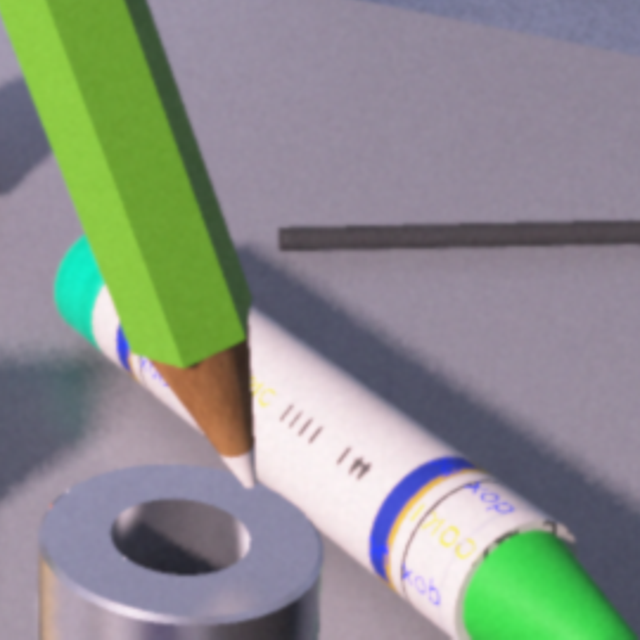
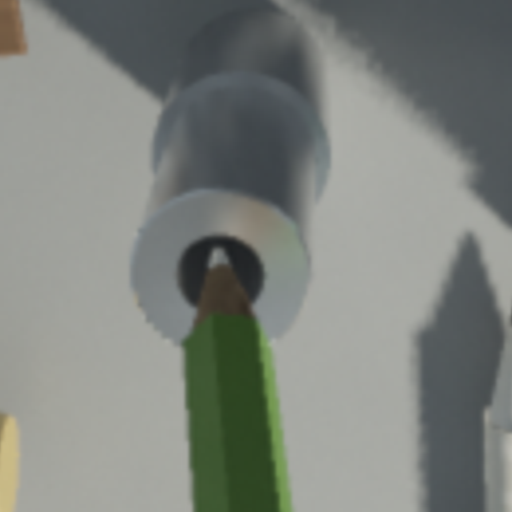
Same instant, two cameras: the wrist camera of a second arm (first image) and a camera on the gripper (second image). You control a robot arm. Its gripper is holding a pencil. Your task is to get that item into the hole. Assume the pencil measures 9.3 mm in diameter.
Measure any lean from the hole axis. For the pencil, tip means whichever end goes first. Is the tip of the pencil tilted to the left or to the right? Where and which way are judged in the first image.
The tip is tilted to the right.
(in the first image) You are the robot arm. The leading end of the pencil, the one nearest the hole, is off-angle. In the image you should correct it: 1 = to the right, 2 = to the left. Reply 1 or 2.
2
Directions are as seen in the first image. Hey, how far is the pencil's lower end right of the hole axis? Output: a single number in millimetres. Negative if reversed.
5
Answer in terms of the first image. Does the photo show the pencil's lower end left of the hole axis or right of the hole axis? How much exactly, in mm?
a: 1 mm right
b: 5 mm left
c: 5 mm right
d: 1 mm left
c
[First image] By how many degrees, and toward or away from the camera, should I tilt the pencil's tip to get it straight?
9 degrees, toward the camera.
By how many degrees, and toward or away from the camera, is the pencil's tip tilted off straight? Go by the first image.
9 degrees, away from the camera.
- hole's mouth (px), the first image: [179, 536]
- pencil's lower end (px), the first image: [250, 483]
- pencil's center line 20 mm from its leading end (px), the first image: [168, 262]
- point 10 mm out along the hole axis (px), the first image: [183, 416]
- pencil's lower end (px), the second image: [218, 251]
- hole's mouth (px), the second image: [220, 275]
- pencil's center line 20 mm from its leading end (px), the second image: [230, 383]
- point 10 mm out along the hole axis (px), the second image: [214, 312]
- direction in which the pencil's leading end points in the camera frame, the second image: [-0.10, -0.64, 0.76]
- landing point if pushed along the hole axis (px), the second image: [221, 235]
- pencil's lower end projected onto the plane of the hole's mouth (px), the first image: [248, 539]
